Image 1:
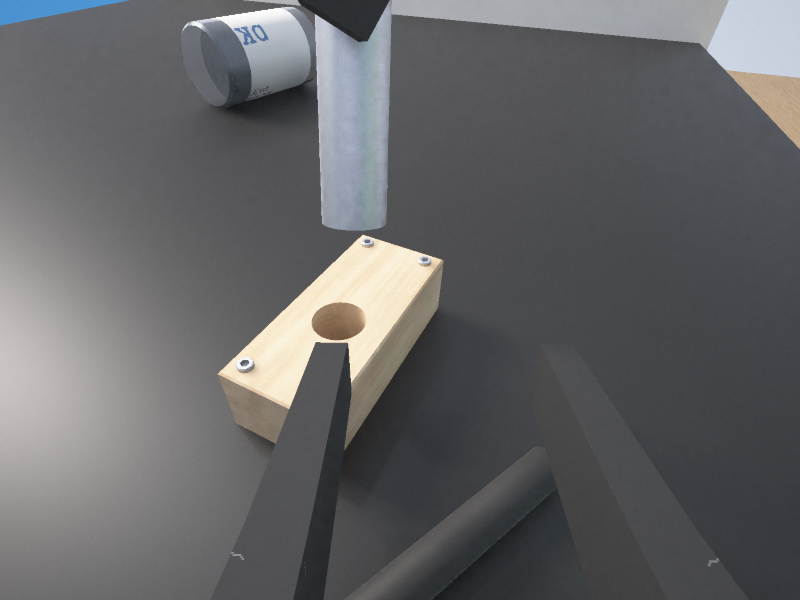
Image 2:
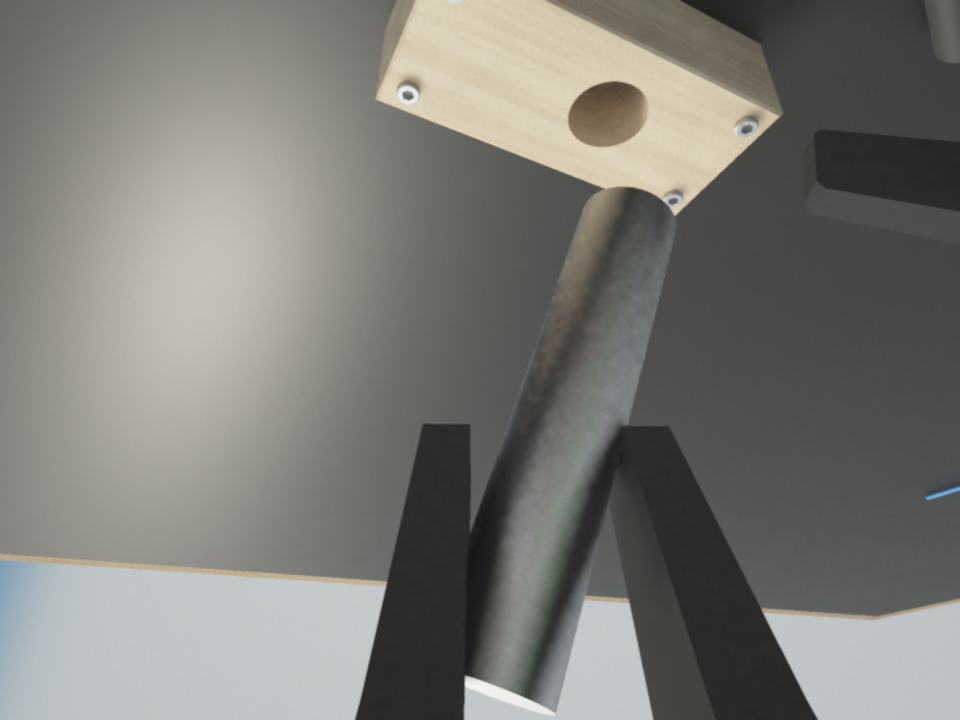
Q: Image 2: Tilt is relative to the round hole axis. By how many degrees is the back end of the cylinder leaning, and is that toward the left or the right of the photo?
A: 17°, toward the left.
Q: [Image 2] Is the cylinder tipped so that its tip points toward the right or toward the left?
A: Its tip points toward the right.
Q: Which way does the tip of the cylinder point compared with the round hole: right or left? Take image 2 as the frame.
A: Right
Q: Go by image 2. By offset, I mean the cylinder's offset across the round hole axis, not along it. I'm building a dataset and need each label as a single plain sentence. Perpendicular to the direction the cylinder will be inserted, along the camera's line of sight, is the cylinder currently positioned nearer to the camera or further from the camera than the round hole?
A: It is positioned nearer to the camera.
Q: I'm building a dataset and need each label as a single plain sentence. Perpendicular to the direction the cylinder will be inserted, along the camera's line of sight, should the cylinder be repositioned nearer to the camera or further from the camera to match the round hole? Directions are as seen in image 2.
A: It should be repositioned further from the camera.
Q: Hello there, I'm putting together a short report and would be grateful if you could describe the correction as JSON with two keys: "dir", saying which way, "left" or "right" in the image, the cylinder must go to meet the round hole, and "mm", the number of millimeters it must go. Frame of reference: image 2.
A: {"dir": "left", "mm": 1.2}
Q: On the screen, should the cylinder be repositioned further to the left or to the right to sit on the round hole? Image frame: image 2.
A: It should be repositioned further to the left.
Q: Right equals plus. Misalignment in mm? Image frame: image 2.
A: 1.2 mm
